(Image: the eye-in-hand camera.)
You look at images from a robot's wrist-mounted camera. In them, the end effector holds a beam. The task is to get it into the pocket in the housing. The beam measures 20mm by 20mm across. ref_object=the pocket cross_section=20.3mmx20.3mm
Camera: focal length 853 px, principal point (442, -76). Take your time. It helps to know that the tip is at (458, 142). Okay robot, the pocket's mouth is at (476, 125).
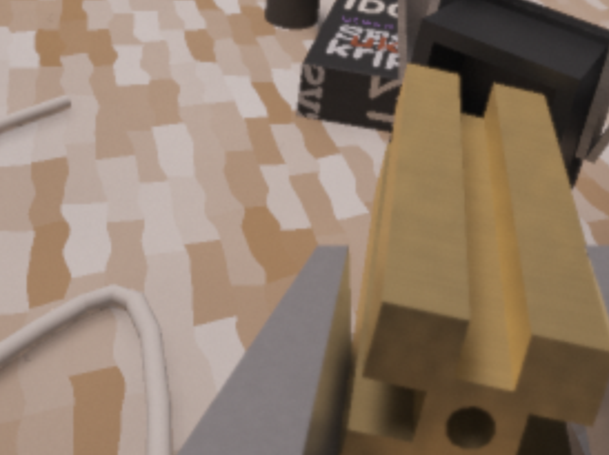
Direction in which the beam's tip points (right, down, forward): [0.00, -0.21, 0.98]
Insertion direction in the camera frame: [0.37, -0.10, 0.92]
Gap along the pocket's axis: 7.5 mm
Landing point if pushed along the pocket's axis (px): (476, 125)

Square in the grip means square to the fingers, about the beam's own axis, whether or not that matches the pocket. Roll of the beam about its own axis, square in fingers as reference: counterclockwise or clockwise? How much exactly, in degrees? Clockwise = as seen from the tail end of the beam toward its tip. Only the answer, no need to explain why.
Clockwise, 14°

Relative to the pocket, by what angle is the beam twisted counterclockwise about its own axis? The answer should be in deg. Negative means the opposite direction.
+1

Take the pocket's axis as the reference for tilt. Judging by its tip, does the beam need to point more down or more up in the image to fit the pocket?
down

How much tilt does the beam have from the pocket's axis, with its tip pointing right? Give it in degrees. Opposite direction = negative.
-21

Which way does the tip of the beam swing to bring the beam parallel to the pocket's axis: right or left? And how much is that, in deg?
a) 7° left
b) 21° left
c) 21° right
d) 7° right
c

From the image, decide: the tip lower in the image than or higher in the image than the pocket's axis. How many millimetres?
0.0 mm
